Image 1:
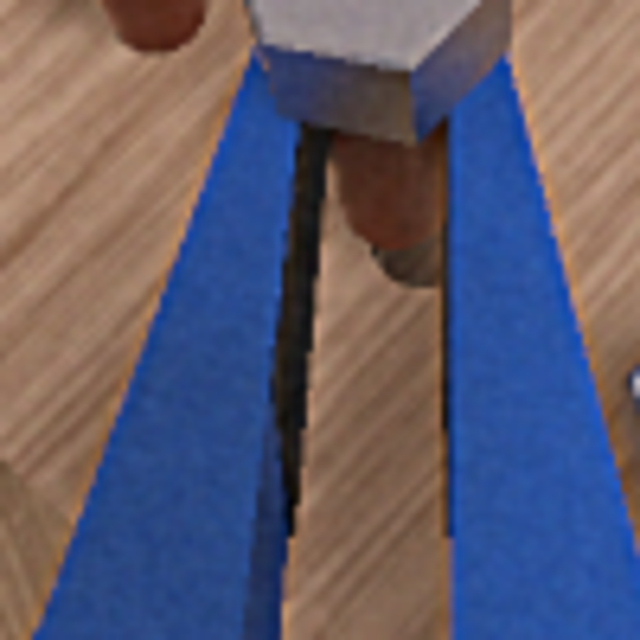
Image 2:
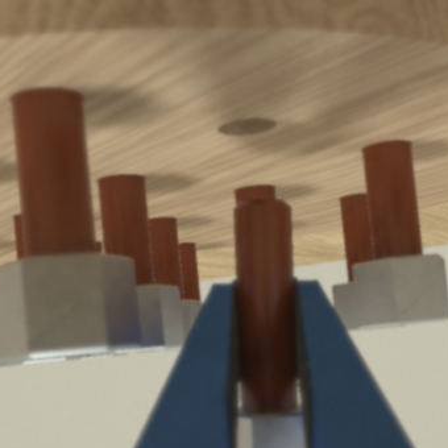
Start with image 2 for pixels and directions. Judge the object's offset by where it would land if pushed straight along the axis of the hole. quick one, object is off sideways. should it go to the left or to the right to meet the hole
to the left
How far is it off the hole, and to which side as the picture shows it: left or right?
1 mm to the right
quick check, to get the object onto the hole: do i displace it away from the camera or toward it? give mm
away from the camera, 1 mm
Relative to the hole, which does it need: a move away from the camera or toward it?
away
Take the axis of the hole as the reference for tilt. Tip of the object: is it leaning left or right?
Right.
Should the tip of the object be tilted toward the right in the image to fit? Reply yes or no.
no
